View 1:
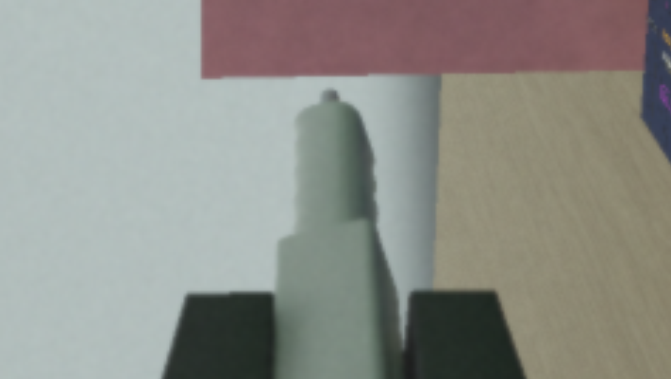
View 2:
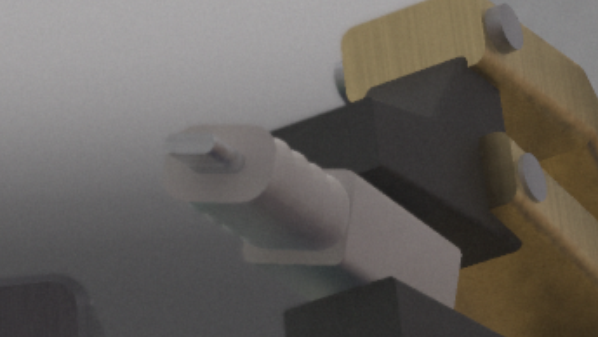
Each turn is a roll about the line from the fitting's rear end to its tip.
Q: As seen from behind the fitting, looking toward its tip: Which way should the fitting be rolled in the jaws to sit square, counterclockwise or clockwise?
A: clockwise
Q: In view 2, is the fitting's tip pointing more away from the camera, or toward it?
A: toward
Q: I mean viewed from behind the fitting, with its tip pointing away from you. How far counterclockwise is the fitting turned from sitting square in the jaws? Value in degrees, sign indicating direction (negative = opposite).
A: +17
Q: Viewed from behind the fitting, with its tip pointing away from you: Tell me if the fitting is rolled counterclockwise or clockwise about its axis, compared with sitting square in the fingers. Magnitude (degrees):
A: 17° counterclockwise
